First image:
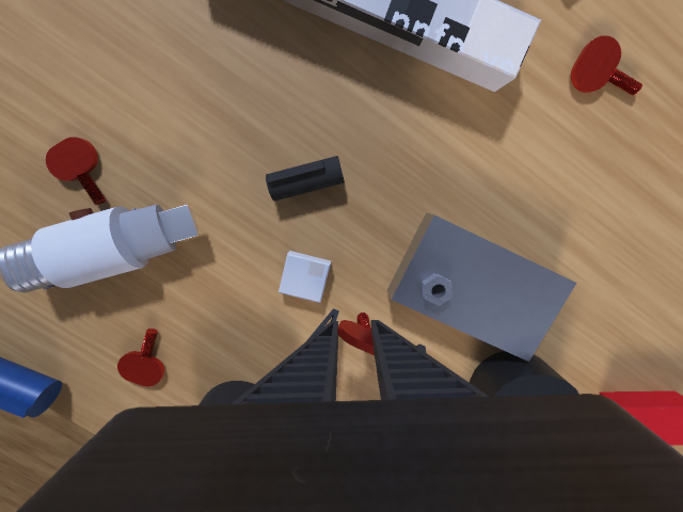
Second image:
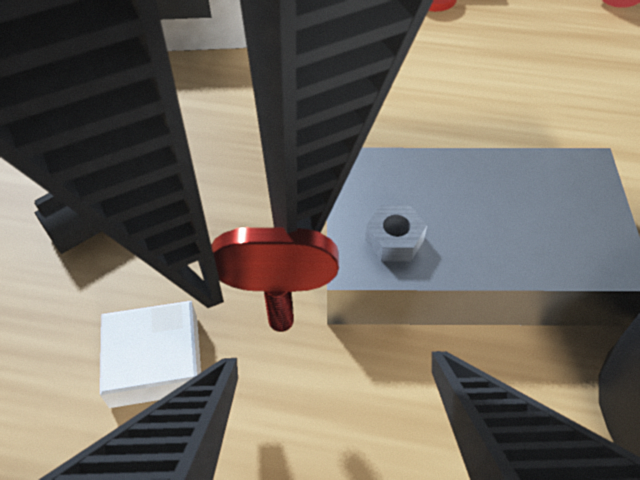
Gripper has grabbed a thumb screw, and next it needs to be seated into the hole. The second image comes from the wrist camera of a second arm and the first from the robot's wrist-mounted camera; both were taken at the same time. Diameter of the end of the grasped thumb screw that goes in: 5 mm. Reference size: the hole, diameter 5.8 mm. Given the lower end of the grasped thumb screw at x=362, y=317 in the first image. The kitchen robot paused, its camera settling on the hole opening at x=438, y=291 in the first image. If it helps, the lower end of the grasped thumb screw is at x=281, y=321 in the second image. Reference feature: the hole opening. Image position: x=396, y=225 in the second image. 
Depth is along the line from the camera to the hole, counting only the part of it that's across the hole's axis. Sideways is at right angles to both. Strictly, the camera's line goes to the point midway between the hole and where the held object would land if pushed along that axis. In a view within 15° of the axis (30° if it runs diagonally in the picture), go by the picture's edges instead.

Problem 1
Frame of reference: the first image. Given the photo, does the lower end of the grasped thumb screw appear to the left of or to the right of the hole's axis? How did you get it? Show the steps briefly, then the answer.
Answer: Tip at x=362, y=317, hole at x=438, y=291
Gap along the axis ≈ 0.9 mm
Pushed straight in, it lands at x=362, y=317
Its miss has a component of 79.8 px to the left
Scale that way ≈ 2.46 px/mm
Offset = 79.8 / 2.46 = 32.4 mm
So: Left
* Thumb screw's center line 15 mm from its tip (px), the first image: x=364, y=332
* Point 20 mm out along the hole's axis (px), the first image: x=453, y=307
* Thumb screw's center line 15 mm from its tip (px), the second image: x=276, y=279
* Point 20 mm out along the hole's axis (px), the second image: x=406, y=161
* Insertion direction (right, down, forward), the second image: [0.01, 0.57, 0.82]
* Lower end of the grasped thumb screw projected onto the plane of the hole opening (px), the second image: x=281, y=323
